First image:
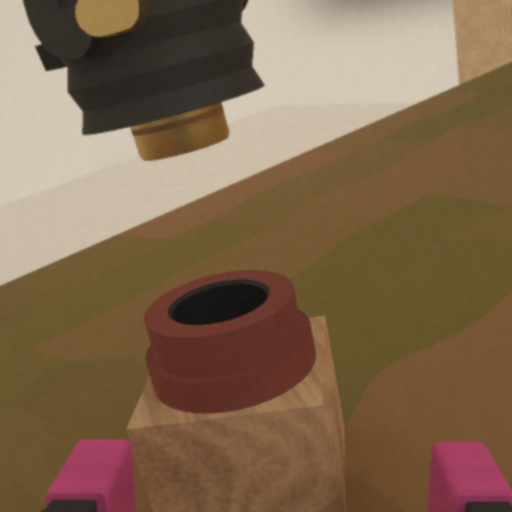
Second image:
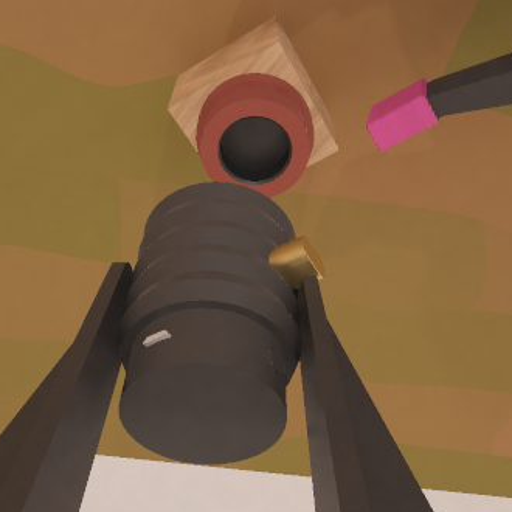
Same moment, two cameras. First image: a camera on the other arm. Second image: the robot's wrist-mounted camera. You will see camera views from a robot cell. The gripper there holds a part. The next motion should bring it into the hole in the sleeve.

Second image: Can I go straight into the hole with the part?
No. Tilt the part's back end 5° toward the viewer, pivoting on its tip. Move the part 8.1 mm to the right and 7.5 mm toward the viewer. Then push it straight in.
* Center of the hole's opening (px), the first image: (219, 300)
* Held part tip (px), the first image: (185, 148)
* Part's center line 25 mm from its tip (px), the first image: (147, 17)
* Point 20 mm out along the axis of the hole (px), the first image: (196, 207)
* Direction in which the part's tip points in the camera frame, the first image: [0.24, 0.90, 0.36]
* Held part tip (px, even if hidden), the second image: (221, 227)
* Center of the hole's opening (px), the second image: (254, 151)
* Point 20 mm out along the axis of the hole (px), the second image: (255, 184)
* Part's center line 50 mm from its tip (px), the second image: (205, 386)
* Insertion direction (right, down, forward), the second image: [0.02, -0.56, 0.83]
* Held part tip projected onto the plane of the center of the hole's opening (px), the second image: (226, 174)
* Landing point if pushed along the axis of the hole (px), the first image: (217, 281)
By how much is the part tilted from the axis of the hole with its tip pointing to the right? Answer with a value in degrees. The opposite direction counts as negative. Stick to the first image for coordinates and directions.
3
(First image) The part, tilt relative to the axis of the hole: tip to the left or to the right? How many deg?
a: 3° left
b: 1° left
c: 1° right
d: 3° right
d
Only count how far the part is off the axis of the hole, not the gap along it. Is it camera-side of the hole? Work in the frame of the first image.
No.
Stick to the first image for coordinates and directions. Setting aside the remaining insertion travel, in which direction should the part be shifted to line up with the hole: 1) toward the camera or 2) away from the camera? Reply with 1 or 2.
1
